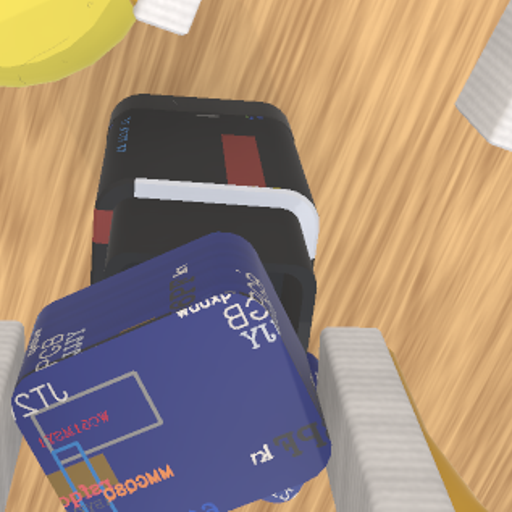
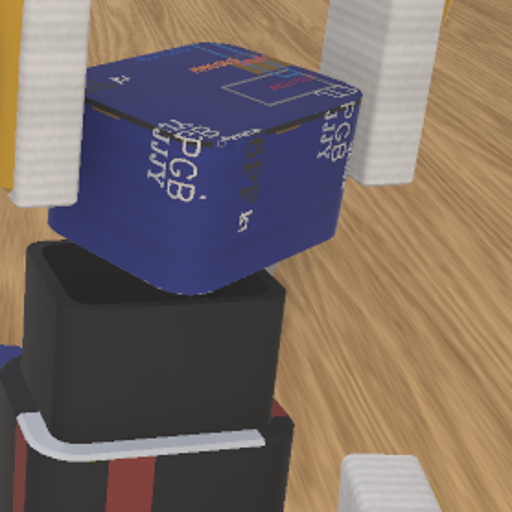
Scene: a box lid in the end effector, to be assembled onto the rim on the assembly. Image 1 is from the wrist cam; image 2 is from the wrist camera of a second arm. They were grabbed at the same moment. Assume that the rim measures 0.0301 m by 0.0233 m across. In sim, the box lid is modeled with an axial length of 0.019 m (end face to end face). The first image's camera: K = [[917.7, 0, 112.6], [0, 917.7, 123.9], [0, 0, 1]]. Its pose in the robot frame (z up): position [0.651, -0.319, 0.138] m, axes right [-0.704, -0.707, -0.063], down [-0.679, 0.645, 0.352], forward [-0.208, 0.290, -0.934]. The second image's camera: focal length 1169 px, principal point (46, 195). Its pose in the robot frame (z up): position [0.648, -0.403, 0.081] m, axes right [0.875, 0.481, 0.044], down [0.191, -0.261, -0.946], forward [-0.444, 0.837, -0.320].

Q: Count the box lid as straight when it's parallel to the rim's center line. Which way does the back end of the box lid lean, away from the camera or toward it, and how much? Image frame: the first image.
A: Toward the camera, 6 degrees.

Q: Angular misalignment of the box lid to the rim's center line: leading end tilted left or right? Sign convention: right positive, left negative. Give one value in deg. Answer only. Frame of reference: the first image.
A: 0

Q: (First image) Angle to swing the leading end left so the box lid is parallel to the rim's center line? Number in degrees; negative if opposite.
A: 0

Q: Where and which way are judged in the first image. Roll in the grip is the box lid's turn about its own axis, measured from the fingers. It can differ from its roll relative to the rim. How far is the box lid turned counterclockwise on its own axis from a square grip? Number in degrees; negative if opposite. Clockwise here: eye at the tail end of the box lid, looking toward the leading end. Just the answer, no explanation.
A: 26

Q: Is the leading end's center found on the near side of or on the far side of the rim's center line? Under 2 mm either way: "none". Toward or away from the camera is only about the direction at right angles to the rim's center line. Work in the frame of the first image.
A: none

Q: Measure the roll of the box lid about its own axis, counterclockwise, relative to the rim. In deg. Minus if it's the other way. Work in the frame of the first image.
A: 30
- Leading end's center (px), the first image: (170, 348)
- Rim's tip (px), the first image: (205, 329)
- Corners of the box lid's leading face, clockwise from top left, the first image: (21, 314), (240, 219), (319, 381), (106, 466)
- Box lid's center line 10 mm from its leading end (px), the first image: (170, 386)
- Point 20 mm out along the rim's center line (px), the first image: (210, 420)
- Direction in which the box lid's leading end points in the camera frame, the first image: [0.06, -0.25, 0.97]
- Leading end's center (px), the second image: (192, 226)
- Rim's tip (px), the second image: (152, 268)
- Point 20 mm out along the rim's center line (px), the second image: (163, 121)
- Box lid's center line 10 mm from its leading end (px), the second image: (202, 155)
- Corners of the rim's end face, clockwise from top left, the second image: (21, 241), (226, 232), (295, 298), (62, 311)
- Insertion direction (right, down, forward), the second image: [-0.04, 0.95, 0.32]
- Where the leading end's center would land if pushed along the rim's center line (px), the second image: (189, 267)
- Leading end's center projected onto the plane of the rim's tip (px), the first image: (170, 324)
